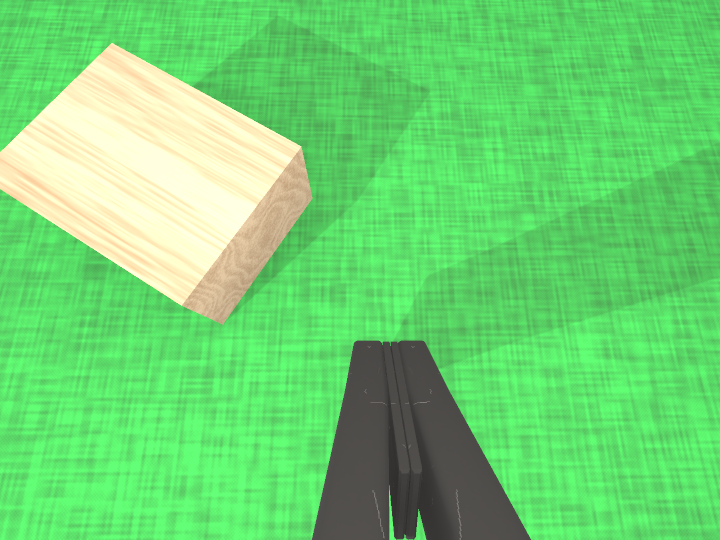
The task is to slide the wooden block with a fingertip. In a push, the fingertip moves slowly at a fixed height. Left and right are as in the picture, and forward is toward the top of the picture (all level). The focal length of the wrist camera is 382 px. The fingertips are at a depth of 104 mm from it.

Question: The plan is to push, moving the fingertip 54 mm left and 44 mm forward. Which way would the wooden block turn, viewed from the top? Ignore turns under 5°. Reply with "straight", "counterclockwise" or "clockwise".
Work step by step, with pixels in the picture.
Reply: The push goes from (388, 368) to (207, 218).
In the picture, it goes mostly left.
The center of mass is at (169, 188). Projected to the push's height, it's at (174, 194).
The push's line passes through the center of mass.
Pushing left, through the center of mass, slides it with almost no turn.
Answer: straight
